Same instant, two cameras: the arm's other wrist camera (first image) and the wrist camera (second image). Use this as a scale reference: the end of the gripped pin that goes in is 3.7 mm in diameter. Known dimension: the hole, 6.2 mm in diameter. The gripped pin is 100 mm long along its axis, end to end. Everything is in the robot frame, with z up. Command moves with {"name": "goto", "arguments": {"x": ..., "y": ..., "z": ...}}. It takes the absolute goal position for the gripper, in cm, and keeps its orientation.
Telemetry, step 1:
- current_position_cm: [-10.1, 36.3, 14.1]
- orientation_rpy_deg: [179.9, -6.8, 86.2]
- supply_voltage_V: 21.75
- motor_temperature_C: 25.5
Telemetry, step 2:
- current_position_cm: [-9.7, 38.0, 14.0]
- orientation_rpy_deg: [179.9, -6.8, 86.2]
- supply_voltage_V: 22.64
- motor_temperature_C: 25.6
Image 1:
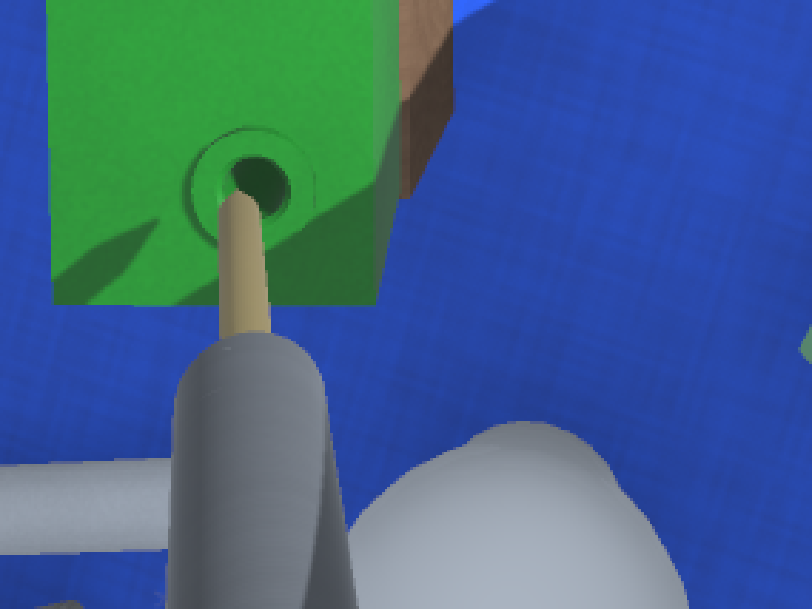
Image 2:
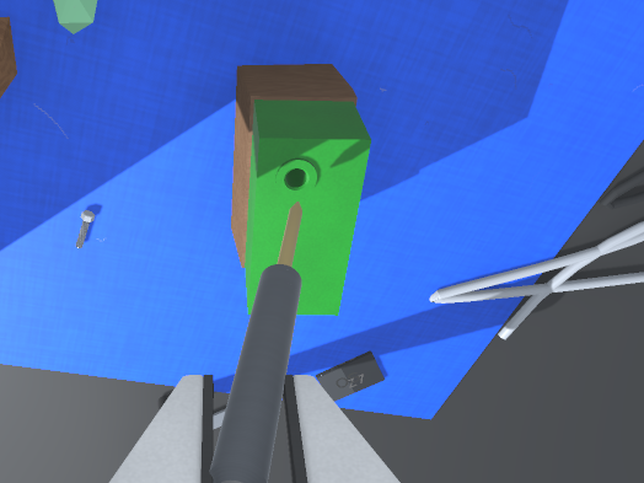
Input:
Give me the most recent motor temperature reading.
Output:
25.6 C
